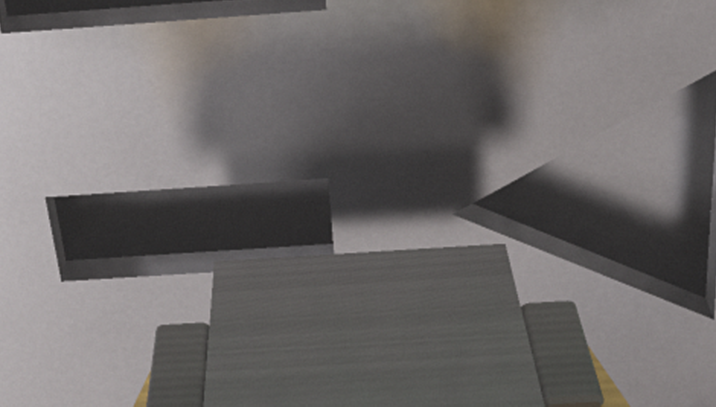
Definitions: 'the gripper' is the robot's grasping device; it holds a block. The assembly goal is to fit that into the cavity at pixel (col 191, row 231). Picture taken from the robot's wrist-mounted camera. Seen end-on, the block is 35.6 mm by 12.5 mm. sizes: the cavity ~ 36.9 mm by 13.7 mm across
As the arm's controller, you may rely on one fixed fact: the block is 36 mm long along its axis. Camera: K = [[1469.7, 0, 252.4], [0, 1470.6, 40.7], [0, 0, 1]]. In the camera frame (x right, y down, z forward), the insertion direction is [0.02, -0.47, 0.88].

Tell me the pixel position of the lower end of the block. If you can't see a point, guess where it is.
(361, 292)

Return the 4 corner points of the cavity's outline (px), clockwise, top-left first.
(44, 197), (328, 178), (335, 264), (61, 281)

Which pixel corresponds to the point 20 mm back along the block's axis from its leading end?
(370, 397)

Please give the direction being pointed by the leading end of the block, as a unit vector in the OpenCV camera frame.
[0.02, -0.44, 0.90]

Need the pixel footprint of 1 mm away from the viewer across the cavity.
6.2

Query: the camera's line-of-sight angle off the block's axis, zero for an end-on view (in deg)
36°

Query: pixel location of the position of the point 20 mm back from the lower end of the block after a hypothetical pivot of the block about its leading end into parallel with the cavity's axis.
(368, 403)

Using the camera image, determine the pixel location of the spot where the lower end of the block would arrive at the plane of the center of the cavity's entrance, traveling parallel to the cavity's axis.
(357, 237)

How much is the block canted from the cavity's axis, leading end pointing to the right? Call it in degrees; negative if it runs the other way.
0

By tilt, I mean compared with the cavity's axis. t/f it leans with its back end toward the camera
true

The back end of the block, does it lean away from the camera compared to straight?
No

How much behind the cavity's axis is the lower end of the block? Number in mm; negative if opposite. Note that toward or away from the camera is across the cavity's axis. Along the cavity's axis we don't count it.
1

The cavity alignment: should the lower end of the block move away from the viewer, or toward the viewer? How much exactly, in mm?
toward, 1 mm

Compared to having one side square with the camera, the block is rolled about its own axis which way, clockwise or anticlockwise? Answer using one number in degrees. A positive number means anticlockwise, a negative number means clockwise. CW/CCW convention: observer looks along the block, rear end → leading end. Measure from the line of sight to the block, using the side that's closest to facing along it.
-1
